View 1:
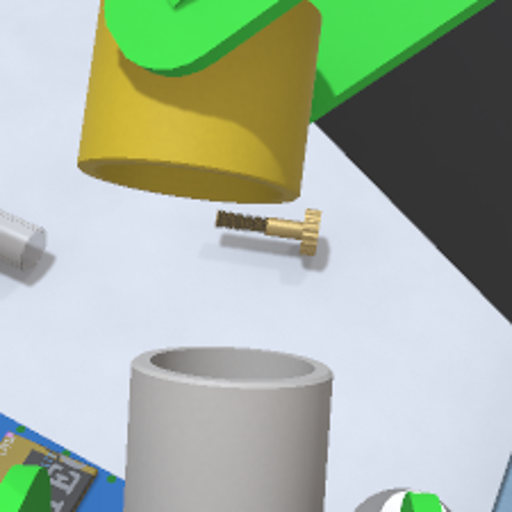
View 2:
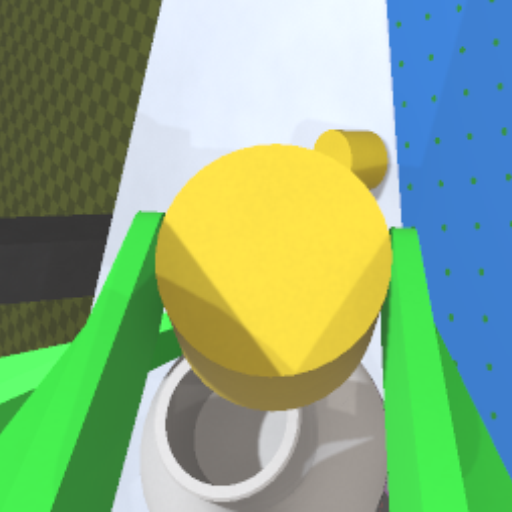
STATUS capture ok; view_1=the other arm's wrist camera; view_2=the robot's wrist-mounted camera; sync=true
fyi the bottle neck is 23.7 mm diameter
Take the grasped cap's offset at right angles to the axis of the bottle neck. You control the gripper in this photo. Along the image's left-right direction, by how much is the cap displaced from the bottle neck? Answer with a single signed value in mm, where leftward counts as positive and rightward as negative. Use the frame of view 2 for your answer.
-11.4 mm
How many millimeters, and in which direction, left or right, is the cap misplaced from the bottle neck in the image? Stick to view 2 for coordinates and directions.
11.4 mm, right
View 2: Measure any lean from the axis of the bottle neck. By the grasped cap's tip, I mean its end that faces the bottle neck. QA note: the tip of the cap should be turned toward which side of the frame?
Right
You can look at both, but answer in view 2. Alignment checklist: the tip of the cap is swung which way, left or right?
left
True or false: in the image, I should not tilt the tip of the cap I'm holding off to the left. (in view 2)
True
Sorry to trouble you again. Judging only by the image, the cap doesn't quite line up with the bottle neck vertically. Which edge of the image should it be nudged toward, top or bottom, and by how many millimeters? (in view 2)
Bottom, 11.6 mm
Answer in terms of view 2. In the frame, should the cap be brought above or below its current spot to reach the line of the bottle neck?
Below
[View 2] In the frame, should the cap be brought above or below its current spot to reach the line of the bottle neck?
Below
